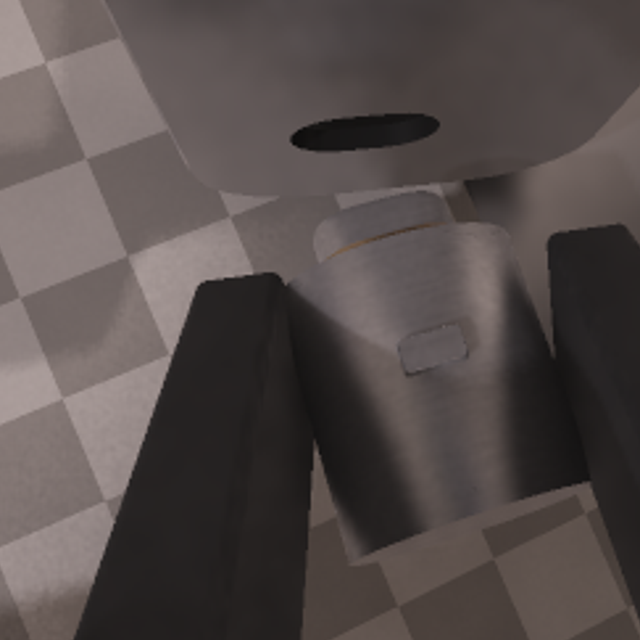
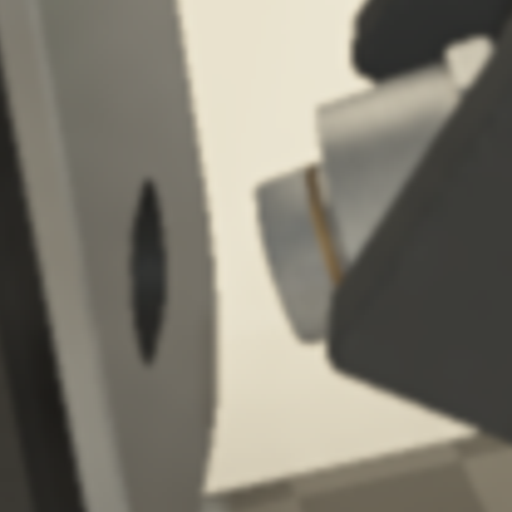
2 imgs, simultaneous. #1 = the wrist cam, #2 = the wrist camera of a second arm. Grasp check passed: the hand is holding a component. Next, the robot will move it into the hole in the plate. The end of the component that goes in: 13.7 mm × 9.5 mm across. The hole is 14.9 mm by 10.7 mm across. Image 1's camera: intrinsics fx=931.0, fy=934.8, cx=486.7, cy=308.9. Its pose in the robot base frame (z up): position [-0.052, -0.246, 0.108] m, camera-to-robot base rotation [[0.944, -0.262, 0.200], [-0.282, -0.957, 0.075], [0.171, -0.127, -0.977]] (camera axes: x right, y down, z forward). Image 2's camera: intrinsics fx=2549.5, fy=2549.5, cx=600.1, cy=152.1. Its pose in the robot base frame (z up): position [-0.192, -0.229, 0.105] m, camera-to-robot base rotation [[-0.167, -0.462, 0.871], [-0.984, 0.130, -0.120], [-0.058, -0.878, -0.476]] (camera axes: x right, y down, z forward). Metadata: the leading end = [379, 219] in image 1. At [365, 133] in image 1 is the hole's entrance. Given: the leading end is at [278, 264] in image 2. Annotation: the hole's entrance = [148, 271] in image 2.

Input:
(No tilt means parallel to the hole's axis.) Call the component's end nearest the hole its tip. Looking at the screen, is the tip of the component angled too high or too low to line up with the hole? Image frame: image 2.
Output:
Too low
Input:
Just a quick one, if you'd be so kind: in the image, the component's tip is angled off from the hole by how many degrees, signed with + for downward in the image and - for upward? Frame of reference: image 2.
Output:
+15°
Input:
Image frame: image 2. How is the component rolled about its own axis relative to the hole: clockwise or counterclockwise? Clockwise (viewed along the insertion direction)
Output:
counterclockwise
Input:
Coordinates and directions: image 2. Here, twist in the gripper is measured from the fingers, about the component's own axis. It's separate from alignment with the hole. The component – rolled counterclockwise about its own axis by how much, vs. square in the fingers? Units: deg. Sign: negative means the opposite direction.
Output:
-4
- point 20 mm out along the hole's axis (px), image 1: [393, 332]
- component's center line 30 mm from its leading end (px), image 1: [473, 514]
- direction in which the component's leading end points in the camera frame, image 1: [-0.31, -0.90, 0.29]
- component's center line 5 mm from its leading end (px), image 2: [348, 241]
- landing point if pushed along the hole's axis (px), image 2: [149, 273]
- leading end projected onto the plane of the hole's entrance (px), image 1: [367, 134]
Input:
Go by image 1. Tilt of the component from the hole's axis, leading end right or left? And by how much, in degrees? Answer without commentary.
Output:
left, 9°
